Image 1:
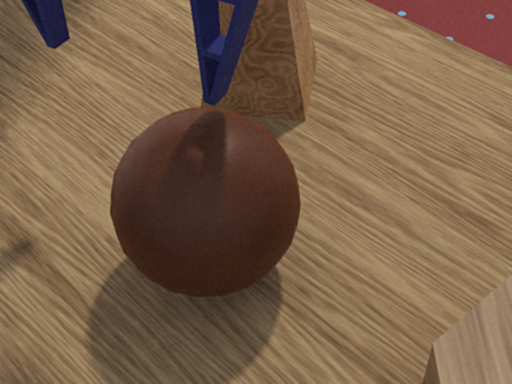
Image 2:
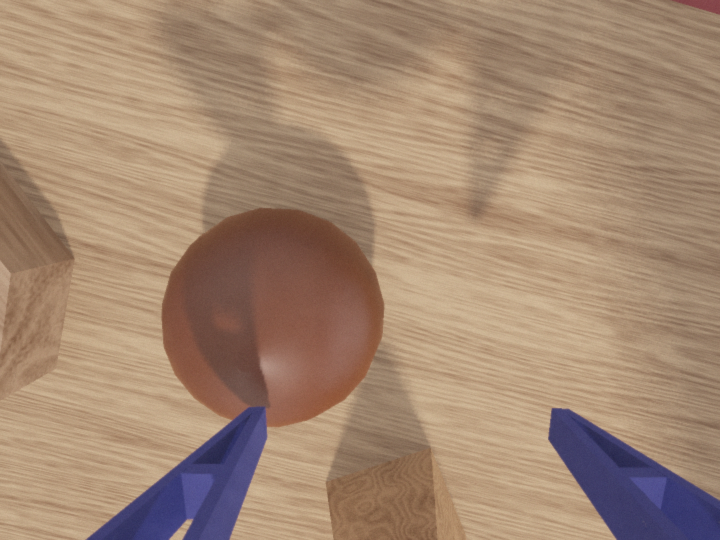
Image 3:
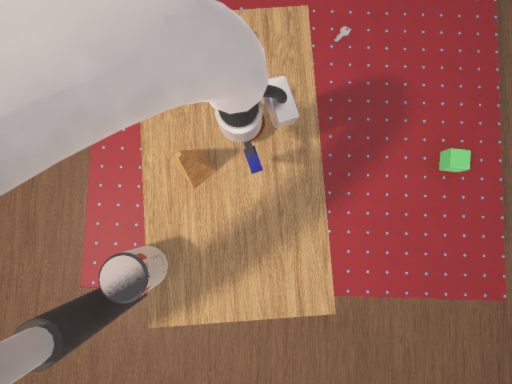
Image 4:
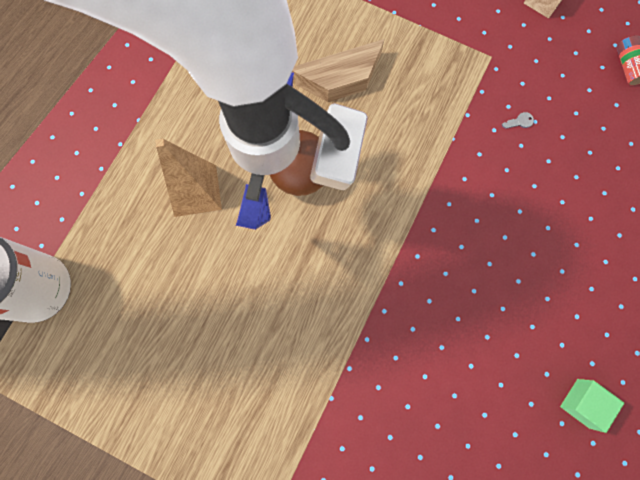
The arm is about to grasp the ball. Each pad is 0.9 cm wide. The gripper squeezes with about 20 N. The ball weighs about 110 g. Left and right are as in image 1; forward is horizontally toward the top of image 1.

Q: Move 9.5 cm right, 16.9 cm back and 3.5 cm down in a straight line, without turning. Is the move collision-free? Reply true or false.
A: false
